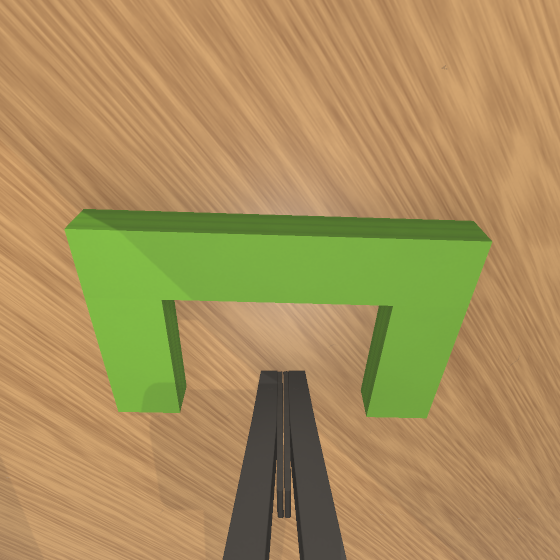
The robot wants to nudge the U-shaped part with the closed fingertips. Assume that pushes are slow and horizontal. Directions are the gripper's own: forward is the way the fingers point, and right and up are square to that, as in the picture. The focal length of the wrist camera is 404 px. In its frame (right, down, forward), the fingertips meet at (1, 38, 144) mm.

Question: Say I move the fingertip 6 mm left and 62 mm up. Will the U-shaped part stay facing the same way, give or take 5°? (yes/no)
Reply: yes
